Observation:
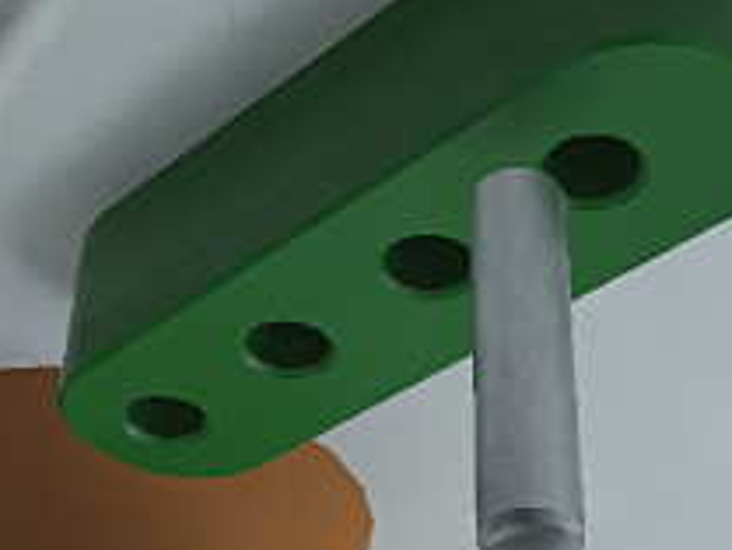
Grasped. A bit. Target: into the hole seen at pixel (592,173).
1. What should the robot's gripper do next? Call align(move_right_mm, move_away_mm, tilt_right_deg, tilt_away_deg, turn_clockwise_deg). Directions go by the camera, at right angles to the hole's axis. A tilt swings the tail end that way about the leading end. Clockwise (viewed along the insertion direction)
align(5.6, 4.8, -1, 6, 0)

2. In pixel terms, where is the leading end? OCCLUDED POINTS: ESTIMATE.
[517, 195]

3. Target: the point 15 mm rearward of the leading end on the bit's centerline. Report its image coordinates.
[523, 351]

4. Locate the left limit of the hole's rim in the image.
[542, 175]

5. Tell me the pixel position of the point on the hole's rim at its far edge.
[592, 205]

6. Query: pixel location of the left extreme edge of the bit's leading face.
[480, 197]

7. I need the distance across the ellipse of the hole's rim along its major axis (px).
99

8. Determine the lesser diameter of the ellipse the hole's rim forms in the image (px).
65

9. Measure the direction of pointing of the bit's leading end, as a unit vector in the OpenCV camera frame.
[0.00, -0.80, 0.60]

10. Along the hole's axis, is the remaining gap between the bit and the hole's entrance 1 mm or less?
no

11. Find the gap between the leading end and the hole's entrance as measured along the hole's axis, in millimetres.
6.0

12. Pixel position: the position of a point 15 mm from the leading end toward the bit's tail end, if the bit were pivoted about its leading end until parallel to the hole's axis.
[519, 364]

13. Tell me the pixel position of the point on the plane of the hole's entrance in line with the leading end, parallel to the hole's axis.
[516, 134]

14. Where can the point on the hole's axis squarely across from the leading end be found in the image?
[594, 234]
